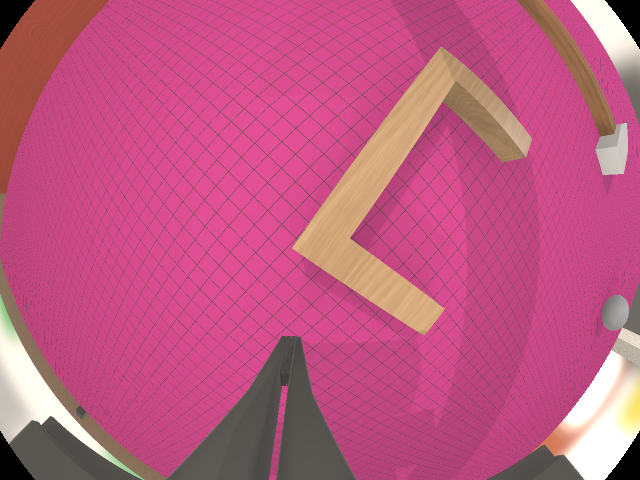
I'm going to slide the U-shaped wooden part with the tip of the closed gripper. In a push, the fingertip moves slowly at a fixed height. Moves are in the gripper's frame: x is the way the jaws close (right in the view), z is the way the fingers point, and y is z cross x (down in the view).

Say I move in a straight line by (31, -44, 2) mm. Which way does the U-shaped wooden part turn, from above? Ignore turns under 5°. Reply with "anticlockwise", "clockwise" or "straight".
straight
